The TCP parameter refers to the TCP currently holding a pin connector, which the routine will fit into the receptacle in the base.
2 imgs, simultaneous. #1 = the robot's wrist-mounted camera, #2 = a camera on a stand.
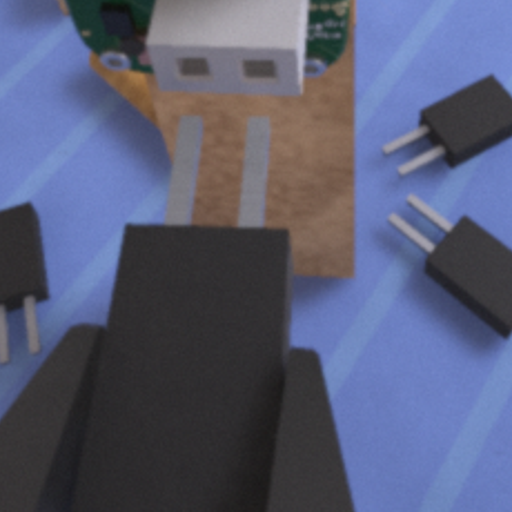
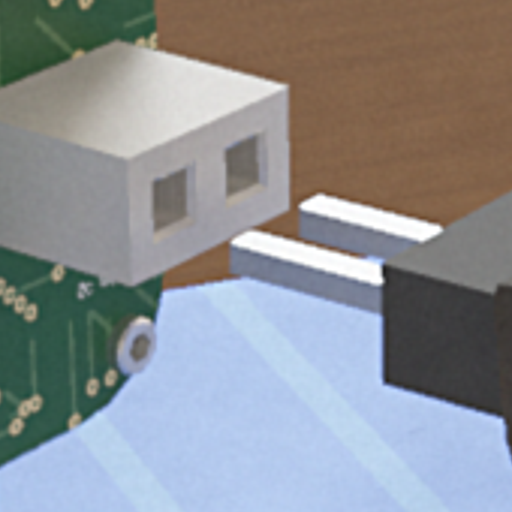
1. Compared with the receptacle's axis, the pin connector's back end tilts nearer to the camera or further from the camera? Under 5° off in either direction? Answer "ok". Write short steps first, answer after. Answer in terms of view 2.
If it were straight, the pin connector would be seen about 54° from end-on
It's seen about 56° from end-on
Its back end leans 56 - 54 = 2° further from the camera, so its leading end points nearer to the camera
So: ok
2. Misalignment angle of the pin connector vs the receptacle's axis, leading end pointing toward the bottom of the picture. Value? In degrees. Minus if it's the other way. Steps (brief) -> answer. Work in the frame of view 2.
Leading end at (275, 234)
10 mm back along its center line: (390, 265)
If it were straight, that would be at (388, 267)
The difference has a component of 2.5 px toward the top of the picture
At about 14.31 px/mm, that's 2.5 / 14.31 = 0.2 mm
Its back end leans asin(0.2 / 10) = 1° that way, so its leading end points toward the bottom of the picture
So: 1
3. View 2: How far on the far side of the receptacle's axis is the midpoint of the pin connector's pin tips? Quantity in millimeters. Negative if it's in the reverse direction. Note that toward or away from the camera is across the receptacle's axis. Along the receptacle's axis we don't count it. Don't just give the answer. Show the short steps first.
View 2: leading end at (275, 234), receptacle at (211, 184)
View 1: leading end at (225, 122), receptacle at (225, 70)
Let g be the gap along the axis, d the offset away from view 2's camera, and s the offset downward in view 2
s ≈ 2.1 mm
In view 2 it looks 5.3 mm out along the axis: 0.8 g + 0.6 d = 5.3
In view 1 it looks 0.9 mm across the axis (right is positive): 0.96 d - 0.29 s = 0.9
Solving: g = 5.4 mm, d = 1.6 mm
So: 1.6
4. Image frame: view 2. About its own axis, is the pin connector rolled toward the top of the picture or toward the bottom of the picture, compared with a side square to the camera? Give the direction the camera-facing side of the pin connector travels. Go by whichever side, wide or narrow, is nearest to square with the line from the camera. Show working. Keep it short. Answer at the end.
Across its leading end, its midline runs from (275, 219) to (275, 250)
Square to the camera, that would run from (280, 218) to (271, 250)
So it's rolled about 28° toward the bottom of the picture
So: Down
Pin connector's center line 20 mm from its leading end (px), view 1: (206, 289)
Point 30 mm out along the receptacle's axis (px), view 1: (187, 324)
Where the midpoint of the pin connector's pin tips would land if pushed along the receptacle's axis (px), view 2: (215, 216)
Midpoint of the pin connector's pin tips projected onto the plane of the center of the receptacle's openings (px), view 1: (231, 83)
